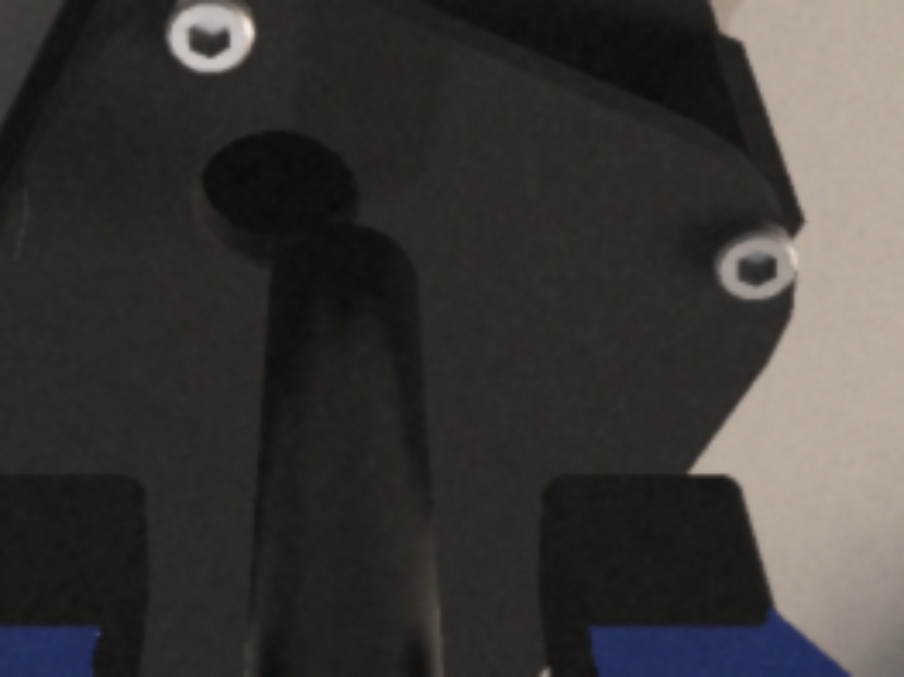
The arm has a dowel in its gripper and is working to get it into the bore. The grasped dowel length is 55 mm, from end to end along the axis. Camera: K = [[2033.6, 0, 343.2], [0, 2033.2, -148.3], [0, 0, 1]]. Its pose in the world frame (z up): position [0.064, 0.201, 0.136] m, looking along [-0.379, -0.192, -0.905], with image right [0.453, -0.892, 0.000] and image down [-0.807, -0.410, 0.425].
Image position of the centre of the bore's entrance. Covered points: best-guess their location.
[275, 200]
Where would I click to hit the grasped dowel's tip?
[343, 288]
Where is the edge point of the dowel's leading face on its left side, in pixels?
[269, 286]
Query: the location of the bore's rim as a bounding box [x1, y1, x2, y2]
[196, 133, 353, 264]
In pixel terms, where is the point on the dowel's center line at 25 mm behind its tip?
[343, 573]
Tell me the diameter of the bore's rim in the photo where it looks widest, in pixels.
157 px
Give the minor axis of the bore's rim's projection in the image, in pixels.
130 px
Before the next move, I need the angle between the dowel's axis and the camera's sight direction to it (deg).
33 degrees
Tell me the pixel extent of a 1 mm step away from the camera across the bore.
13.2
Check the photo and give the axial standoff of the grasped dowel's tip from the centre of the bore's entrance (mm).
7.2 mm
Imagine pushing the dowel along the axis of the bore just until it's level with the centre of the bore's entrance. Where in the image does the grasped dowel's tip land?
[343, 218]
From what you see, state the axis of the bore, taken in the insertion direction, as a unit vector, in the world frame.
[0.00, 0.00, -1.00]
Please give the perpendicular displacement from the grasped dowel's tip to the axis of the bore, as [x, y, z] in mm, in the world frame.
[-0.7, 4.5, 0.0]
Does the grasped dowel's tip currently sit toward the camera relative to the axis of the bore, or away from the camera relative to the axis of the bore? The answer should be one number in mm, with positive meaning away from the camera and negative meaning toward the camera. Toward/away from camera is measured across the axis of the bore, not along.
+1.2
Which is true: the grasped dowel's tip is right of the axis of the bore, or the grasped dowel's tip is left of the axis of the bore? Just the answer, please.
Right
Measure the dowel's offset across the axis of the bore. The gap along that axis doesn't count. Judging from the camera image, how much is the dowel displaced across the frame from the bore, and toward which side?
4.3 mm toward the right
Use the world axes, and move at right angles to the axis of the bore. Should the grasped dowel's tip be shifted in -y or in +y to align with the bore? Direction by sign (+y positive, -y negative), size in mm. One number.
+4.5
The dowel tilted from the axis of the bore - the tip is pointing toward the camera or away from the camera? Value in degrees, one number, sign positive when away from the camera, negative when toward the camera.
+5
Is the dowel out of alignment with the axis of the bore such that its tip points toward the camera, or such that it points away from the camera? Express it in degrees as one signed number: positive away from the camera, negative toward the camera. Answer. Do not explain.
+5
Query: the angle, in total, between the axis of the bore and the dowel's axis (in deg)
5 degrees
